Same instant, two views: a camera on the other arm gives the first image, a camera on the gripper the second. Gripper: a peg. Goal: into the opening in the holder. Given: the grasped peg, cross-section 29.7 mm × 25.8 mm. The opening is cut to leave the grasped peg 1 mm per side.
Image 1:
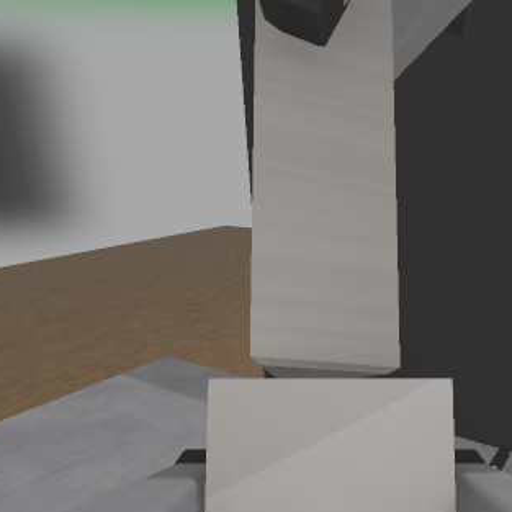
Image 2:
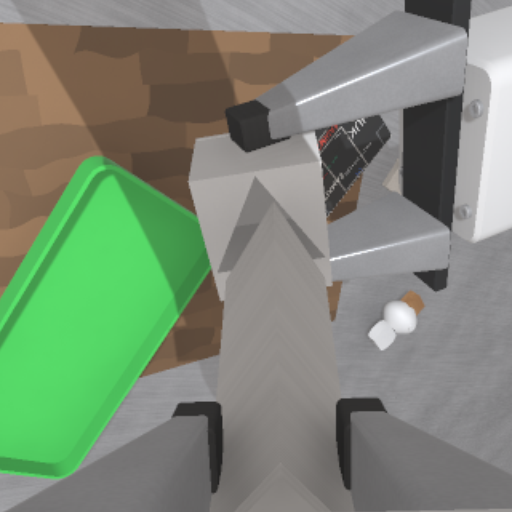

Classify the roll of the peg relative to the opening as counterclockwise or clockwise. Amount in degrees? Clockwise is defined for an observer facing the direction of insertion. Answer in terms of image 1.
7° clockwise
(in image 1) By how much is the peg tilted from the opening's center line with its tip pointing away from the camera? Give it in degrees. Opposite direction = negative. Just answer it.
-1
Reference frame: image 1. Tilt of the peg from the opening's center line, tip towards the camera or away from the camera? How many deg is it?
1° towards
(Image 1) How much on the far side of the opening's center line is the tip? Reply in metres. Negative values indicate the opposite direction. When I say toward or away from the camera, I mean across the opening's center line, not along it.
-0.002
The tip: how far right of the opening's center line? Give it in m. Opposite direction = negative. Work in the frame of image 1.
-0.004
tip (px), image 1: (312, 375)
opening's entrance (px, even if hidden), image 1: (330, 391)
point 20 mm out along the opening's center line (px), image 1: (330, 293)
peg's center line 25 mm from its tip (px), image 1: (312, 254)
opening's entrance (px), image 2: (266, 237)
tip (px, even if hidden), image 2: (274, 252)
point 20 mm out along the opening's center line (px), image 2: (267, 278)
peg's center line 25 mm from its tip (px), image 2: (276, 306)
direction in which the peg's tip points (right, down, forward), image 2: [-0.01, -0.69, 0.72]
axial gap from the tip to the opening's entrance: 0.003 m
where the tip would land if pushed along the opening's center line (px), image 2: (274, 247)
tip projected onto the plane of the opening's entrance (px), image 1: (312, 390)
